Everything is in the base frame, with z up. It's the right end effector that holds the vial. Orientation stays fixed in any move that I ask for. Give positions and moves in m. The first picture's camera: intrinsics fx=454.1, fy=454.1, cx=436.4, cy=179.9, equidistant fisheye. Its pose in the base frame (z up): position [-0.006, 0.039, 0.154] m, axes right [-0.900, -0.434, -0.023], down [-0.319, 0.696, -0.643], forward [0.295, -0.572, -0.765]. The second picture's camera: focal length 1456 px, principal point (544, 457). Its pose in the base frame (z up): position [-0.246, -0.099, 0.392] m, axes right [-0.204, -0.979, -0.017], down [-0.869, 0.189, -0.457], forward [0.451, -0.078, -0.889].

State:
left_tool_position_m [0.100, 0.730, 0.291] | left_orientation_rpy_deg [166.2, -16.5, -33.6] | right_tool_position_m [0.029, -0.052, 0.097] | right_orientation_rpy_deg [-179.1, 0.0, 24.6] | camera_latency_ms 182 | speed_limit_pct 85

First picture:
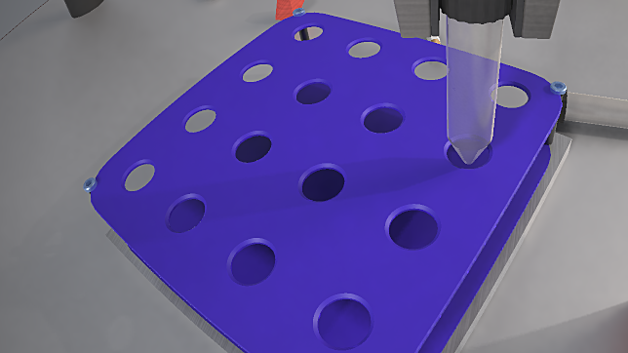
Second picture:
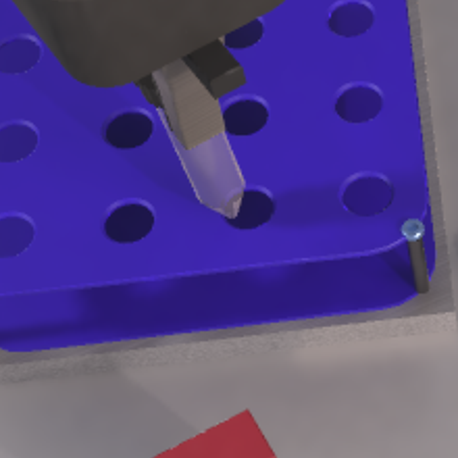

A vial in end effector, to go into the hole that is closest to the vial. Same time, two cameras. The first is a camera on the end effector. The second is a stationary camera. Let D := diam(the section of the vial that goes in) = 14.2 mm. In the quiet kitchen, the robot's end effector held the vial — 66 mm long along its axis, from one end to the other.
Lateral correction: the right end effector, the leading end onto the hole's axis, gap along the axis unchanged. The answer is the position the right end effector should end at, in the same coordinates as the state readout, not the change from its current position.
[0.031, -0.057, 0.097]
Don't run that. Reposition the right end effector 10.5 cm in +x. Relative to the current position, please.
[0.105, 0.000, 0.000]
